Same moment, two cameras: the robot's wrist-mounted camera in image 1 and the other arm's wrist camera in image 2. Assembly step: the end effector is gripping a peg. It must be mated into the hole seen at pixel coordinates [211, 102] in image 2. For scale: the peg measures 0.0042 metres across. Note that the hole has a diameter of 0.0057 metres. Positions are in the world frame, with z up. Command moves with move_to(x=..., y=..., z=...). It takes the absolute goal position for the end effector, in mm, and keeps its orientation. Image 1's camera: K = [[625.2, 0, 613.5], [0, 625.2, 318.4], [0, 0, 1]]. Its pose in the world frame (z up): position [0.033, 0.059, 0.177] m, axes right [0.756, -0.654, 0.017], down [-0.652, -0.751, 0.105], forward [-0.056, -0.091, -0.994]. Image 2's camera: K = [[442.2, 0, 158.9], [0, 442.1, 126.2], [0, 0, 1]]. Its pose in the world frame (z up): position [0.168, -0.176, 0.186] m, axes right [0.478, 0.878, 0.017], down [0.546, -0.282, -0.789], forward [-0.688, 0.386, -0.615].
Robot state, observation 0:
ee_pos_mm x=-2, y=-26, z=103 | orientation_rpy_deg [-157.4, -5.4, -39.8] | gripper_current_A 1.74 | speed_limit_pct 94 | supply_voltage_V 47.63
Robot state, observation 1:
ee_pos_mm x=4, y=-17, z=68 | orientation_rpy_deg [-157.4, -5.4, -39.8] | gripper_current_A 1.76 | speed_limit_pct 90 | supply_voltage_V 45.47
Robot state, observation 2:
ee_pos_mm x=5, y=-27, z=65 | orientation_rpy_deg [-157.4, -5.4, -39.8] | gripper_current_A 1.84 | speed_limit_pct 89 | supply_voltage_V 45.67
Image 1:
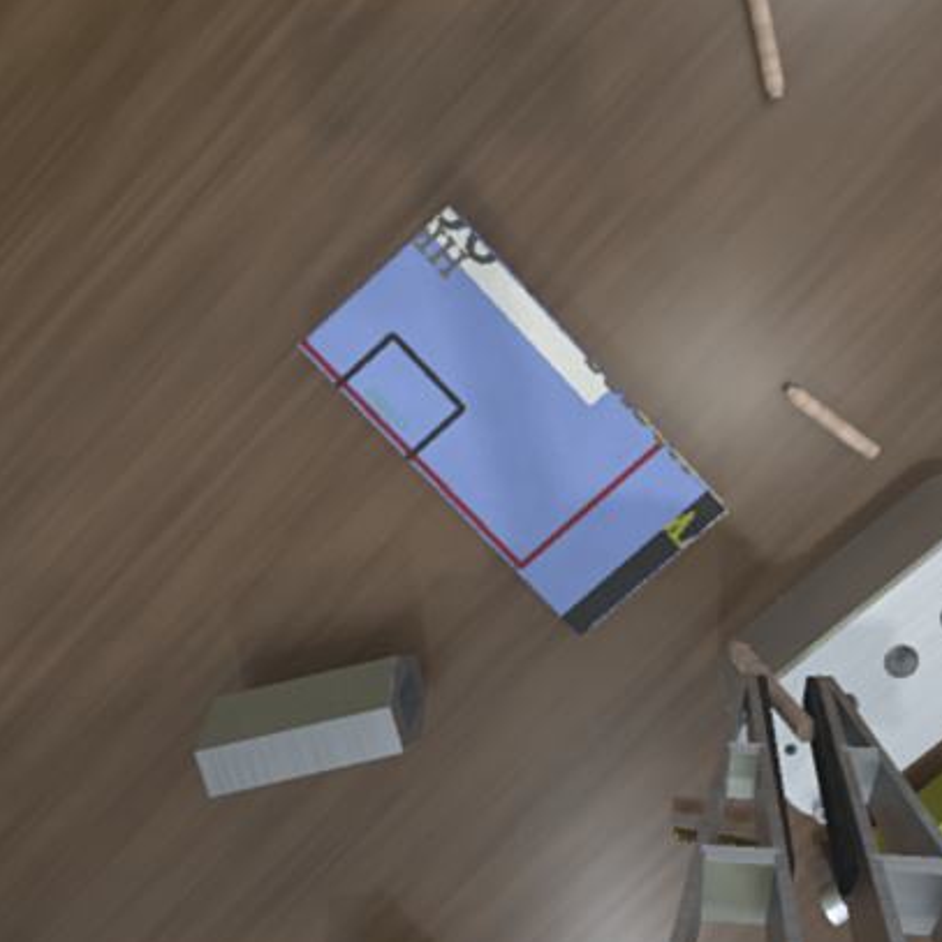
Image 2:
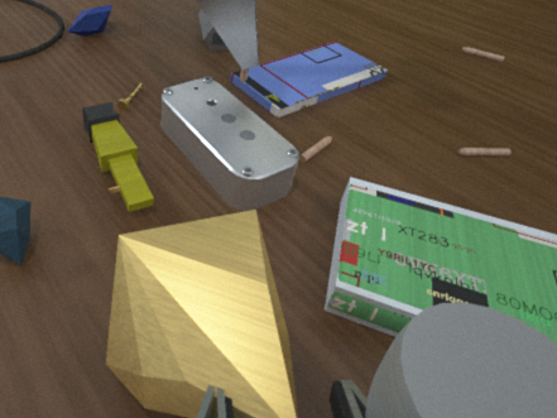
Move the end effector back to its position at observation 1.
move_to(x=4, y=-17, z=68)
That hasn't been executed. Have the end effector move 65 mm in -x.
move_to(x=-60, y=-27, z=65)
